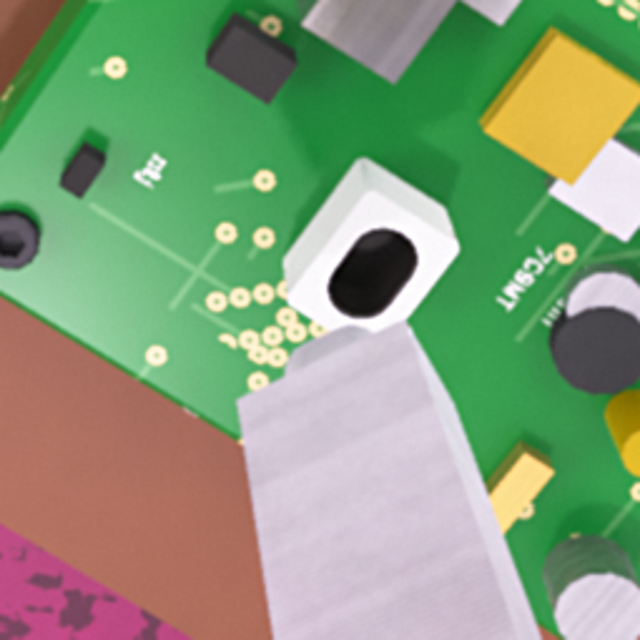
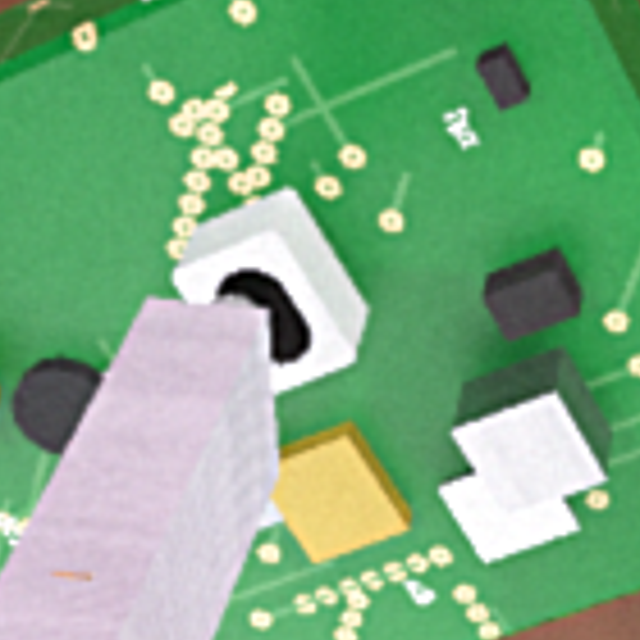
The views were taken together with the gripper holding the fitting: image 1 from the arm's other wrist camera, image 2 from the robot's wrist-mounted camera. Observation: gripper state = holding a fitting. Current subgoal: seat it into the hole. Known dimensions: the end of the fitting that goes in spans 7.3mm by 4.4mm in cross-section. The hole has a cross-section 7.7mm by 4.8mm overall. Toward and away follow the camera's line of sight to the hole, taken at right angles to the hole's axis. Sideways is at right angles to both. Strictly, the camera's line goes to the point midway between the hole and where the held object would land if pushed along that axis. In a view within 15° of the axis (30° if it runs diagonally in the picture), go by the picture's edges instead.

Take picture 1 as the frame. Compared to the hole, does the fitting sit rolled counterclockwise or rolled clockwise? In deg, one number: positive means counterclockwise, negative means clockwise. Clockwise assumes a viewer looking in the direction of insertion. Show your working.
Across its leading end, its midline runs from (288, 381) to (379, 336)
Matched to the hole, that would run from (304, 396) to (363, 320)
So it's rolled about 28° clockwise
So: -28
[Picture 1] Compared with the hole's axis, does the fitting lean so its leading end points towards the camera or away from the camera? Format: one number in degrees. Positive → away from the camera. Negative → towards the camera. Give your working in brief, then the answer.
Leading end at (333, 358)
20 mm back along its center line: (382, 542)
If it were straight, that would be at (362, 533)
The difference has a component of 12.4 px away from the camera
At about 14.97 px/mm, that's 12.4 / 14.97 = 0.8 mm
Its rear end leans asin(0.8 / 20) = 2° that way, so its leading end points towards the camera
So: -2
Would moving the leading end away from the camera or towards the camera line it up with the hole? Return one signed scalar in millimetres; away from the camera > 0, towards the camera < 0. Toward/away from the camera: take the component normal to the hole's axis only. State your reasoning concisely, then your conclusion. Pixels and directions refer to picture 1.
Picture 1: leading end at (333, 358), hole at (372, 274)
Picture 2: leading end at (236, 341), hole at (264, 317)
Let g be the gap along the axis, d the offset away from picture 1's camera, and s the offset to the right in picture 1
s ≈ -4.0 mm
In picture 1 it looks 5.2 mm out along the axis: 0.46 g + 0.89 d + 0.03 s = 5.2
In picture 2 it looks 2.1 mm out along the axis: 0.55 g + 0.05 d + 0.83 s = 2.1
Solving: g = 9.8 mm, d = 0.9 mm
So: -0.9
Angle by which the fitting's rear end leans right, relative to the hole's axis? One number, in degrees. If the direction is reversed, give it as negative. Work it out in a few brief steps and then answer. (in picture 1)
Leading end at (333, 358)
20 mm back along its center line: (382, 542)
If it were straight, that would be at (362, 533)
The difference has a component of 17.7 px right
At about 17.05 px/mm, that's 17.7 / 17.05 = 1.0 mm
Its rear end leans asin(1.0 / 20) = 3° that way, so its leading end points left
So: +3
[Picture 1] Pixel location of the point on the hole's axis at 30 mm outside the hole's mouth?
(428, 512)
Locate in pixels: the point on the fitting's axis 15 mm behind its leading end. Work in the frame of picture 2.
(173, 478)
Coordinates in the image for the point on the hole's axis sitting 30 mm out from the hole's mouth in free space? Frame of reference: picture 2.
(166, 579)
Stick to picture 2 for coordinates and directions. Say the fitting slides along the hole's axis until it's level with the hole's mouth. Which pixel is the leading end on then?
(265, 266)
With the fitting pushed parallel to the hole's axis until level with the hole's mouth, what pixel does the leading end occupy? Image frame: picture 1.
(322, 293)
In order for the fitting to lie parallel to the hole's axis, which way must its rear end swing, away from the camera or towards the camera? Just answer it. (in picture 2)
Towards
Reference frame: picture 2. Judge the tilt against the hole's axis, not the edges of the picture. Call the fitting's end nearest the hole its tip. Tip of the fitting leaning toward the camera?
Yes
